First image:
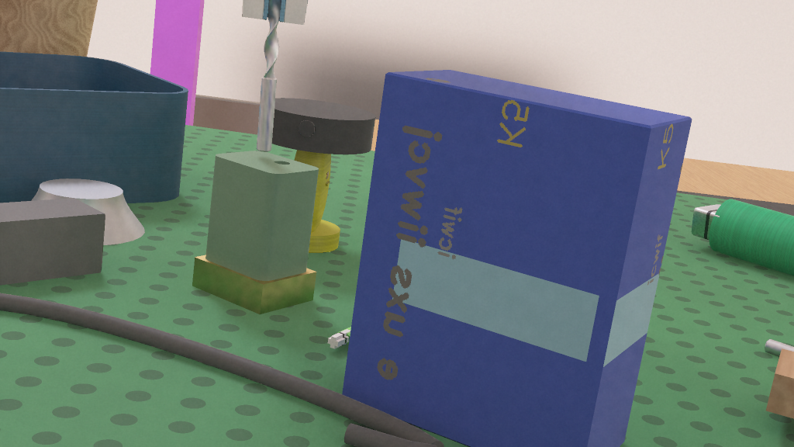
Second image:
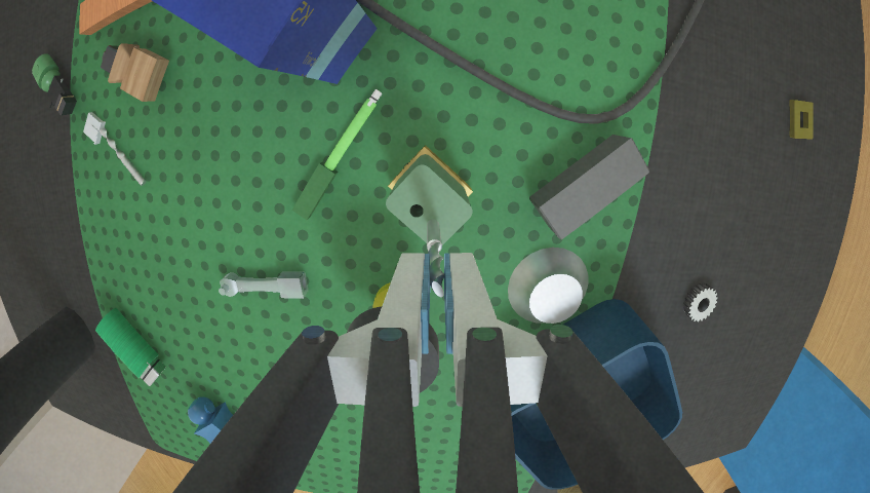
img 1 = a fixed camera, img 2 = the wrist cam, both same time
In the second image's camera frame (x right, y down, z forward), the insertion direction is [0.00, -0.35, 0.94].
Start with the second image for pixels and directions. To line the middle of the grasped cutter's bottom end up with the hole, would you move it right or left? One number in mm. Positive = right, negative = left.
-7.7

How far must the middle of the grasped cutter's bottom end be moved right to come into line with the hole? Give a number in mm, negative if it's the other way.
-7.7

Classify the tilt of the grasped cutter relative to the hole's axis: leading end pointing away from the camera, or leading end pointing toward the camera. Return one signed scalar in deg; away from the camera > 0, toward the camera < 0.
0

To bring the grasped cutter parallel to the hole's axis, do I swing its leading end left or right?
Right

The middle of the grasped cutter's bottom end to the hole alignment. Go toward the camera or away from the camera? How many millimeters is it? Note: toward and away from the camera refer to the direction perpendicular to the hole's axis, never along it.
4.8 mm toward

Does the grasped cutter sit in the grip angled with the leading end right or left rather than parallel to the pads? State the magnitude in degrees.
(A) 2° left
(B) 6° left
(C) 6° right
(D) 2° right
A
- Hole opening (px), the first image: [282, 162]
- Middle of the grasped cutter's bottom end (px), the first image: [263, 150]
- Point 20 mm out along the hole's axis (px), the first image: [288, 109]
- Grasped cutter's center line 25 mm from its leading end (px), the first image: [268, 84]
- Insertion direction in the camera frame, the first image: [-0.14, 0.96, 0.24]
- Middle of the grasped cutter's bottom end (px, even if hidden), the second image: [432, 224]
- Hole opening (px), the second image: [416, 210]
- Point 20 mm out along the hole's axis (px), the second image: [414, 224]
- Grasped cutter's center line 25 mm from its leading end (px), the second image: [434, 244]
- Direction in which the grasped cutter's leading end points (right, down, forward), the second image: [-0.03, -0.35, 0.94]
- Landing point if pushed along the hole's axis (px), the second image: [433, 223]
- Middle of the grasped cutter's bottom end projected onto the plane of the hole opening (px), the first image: [263, 157]
